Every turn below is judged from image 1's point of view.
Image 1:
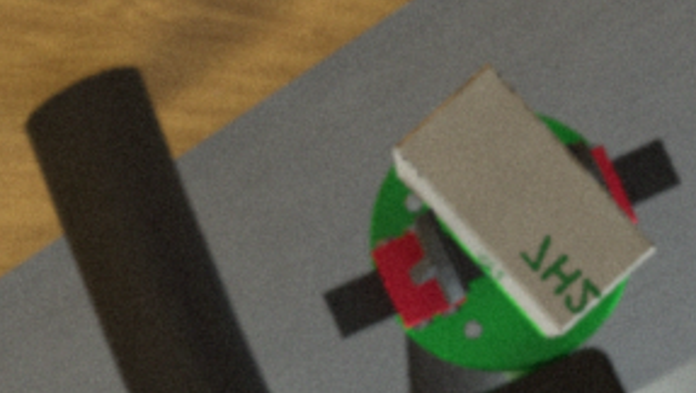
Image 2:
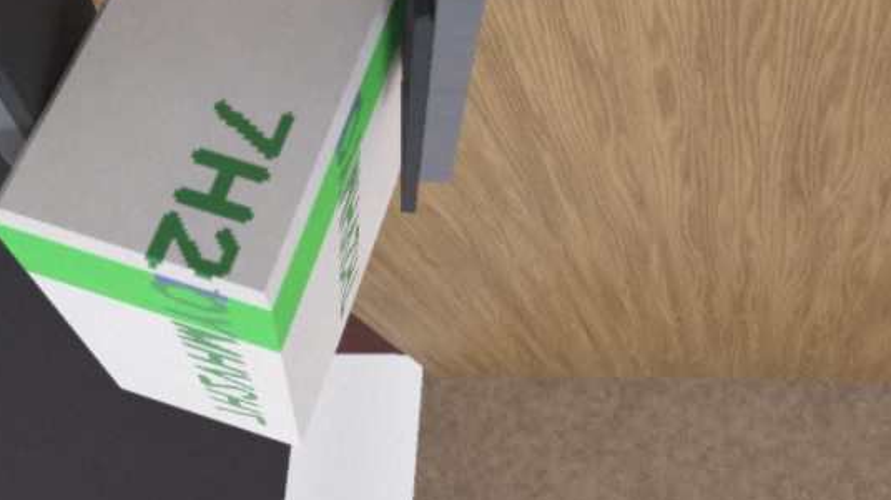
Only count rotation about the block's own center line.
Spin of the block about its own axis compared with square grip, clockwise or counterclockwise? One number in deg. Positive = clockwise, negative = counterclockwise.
-17
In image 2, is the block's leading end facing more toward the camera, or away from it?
away
